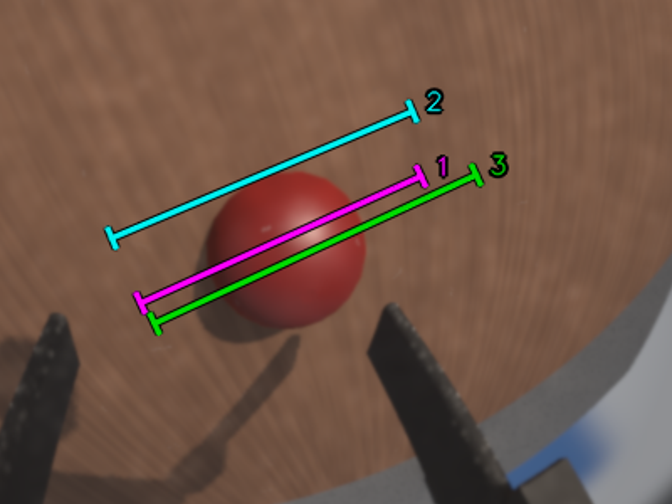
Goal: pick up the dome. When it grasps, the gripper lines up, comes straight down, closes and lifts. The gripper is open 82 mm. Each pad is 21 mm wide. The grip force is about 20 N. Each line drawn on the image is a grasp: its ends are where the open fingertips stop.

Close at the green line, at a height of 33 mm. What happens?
The fingers miss it, and close on air.
